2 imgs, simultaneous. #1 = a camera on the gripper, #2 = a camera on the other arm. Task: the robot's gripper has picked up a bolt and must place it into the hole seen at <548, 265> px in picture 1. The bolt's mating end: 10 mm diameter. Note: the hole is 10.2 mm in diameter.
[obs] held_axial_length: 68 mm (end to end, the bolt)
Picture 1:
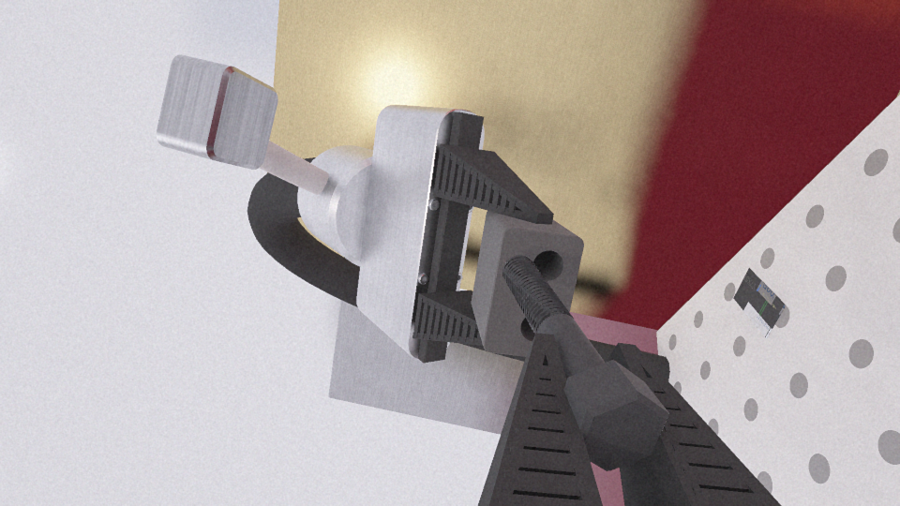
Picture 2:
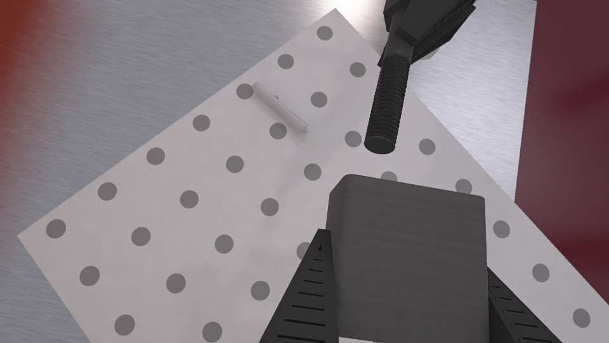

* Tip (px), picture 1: (517, 269)
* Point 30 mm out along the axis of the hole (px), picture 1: (576, 295)
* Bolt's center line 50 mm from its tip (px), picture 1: (582, 371)
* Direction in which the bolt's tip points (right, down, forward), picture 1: [-0.14, -0.39, 0.91]
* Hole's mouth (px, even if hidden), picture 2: (365, 192)
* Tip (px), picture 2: (379, 146)
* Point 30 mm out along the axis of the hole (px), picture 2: (372, 112)
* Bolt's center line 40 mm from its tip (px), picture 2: (398, 54)
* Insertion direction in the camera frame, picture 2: [-0.14, 0.94, -0.31]
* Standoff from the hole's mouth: 0.0116 m
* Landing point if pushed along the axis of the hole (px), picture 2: (376, 182)
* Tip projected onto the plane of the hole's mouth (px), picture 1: (511, 259)

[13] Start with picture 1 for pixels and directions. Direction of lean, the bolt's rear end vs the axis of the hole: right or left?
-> Right

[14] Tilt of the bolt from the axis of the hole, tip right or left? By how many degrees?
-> Left, 5°

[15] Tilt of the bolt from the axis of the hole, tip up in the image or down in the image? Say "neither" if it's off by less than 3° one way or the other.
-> Up

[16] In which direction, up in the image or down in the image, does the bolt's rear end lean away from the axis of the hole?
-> Down

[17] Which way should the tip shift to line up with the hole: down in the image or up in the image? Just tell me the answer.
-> Down

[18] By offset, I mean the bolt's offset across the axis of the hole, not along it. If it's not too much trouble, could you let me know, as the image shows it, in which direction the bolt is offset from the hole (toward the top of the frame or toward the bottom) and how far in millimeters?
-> Toward the top of the frame, 2.3 mm

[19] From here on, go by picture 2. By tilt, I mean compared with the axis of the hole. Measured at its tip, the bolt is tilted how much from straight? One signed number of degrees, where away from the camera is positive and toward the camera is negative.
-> -9°

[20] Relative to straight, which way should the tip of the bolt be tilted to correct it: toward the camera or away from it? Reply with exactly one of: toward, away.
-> away
